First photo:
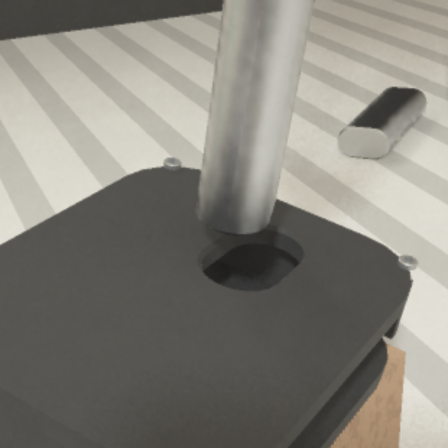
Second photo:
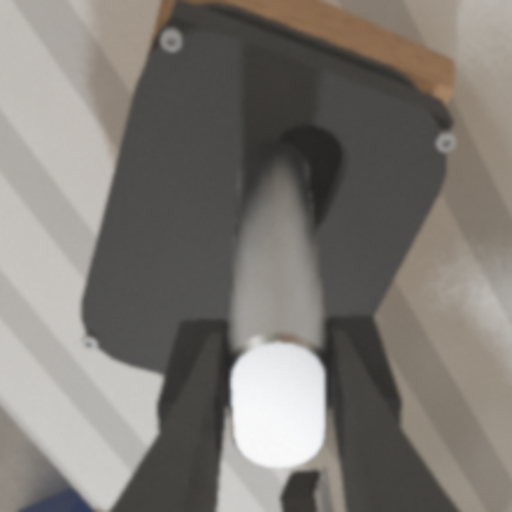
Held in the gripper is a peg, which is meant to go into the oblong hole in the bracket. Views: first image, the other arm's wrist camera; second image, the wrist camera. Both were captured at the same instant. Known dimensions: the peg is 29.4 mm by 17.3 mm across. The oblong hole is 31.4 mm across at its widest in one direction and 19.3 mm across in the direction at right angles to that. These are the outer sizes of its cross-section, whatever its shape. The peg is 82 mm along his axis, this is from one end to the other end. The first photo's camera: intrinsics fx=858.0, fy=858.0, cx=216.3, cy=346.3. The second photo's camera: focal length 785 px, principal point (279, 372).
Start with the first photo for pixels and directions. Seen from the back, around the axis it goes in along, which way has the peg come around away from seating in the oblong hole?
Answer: Counterclockwise
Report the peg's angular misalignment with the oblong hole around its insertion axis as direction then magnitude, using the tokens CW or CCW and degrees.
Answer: CCW 21.3
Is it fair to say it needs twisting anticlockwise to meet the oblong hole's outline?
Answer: No
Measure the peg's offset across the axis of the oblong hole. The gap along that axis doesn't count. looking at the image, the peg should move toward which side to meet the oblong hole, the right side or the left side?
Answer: the right side
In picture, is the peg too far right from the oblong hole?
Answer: No
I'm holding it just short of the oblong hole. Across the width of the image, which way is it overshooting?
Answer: To the left.
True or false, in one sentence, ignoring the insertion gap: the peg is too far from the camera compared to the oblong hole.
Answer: True, it is too far from the camera.
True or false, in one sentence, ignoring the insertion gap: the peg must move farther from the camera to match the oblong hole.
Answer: False, it must not move farther from the camera.
